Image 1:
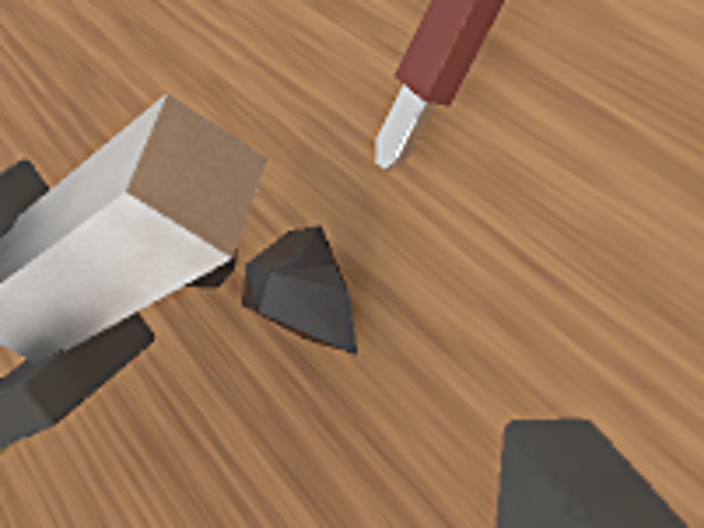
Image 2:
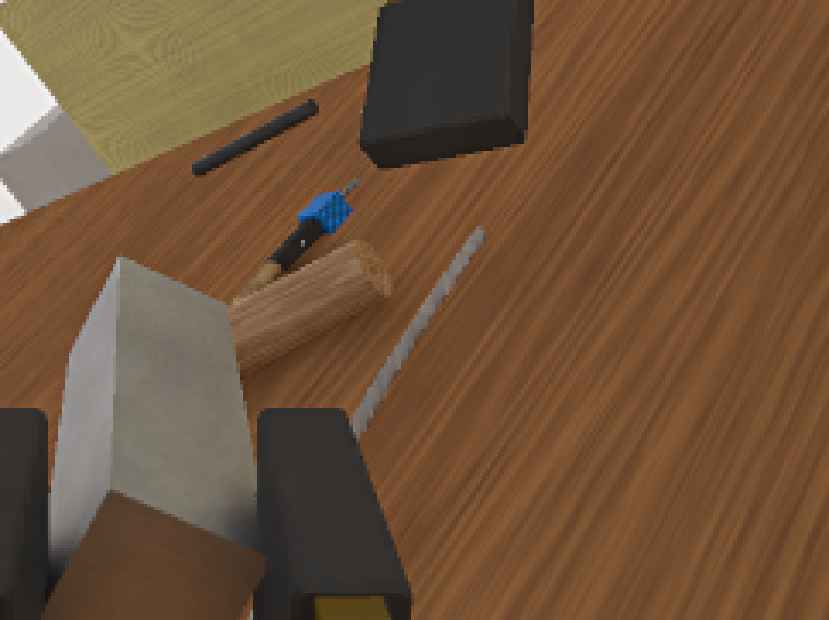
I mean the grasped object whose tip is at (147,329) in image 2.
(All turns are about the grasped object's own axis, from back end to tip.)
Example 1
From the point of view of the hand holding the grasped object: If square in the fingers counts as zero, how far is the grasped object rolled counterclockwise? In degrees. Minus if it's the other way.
-26
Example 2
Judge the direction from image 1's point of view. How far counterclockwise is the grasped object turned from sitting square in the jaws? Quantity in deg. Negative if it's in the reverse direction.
26
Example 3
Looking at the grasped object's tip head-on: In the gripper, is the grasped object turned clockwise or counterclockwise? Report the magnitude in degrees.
26 degrees counterclockwise
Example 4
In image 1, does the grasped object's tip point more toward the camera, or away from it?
Toward
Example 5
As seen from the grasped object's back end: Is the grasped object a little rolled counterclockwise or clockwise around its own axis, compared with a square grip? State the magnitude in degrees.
26 degrees clockwise
